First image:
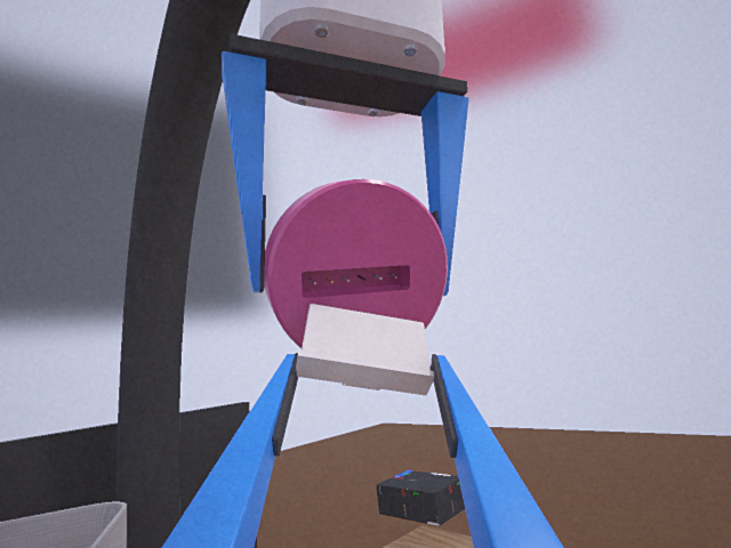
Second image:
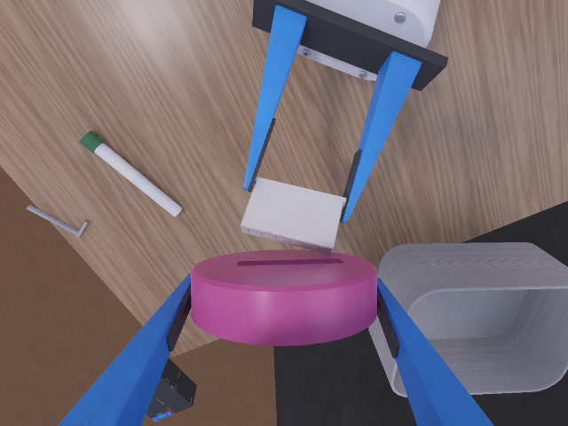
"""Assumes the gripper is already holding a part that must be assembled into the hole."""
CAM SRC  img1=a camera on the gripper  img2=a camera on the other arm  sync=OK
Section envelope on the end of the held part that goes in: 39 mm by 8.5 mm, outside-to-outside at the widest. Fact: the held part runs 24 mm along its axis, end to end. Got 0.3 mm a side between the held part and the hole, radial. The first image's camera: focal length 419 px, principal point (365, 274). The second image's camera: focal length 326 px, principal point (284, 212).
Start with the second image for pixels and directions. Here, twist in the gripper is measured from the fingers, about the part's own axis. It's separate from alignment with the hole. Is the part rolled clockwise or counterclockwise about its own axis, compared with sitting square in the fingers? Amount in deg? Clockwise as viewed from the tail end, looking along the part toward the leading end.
12° clockwise
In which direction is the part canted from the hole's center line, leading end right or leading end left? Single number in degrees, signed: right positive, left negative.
-15
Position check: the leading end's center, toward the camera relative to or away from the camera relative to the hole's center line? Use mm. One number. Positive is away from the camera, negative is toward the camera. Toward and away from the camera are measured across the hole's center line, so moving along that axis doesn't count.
13
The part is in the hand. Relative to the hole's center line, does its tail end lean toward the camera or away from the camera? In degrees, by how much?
28° away
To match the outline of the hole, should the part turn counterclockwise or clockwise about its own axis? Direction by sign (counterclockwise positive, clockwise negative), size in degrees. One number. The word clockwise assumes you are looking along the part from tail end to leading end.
8
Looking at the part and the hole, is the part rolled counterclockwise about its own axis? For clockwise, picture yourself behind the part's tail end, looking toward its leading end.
No
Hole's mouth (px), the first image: (358, 281)
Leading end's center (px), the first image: (365, 322)
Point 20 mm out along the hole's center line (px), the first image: (378, 293)
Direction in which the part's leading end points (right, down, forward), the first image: [0.01, -0.58, 0.81]
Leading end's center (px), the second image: (286, 240)
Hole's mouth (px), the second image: (290, 262)
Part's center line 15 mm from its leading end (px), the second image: (294, 208)
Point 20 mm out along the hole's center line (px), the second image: (289, 208)
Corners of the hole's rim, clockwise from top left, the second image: (237, 261), (338, 258), (345, 263), (236, 266)
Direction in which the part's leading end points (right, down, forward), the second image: [-0.26, 0.87, -0.41]
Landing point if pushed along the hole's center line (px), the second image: (286, 256)
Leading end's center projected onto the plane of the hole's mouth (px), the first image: (359, 316)
